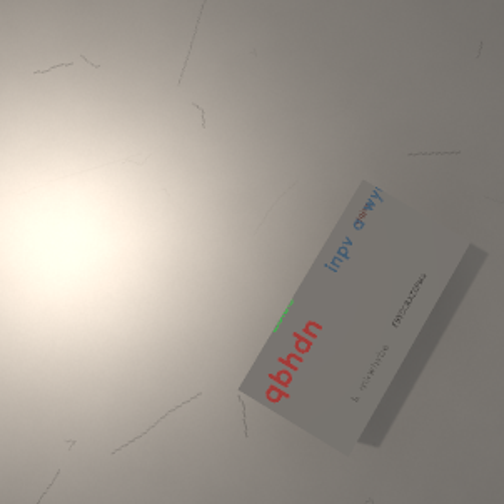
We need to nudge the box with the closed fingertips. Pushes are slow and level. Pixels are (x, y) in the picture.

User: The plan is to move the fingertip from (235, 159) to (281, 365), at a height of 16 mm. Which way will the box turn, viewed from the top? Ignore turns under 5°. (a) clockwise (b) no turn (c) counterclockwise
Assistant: c

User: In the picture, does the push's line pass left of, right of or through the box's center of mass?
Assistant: Left of it

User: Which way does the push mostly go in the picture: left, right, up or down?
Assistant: down
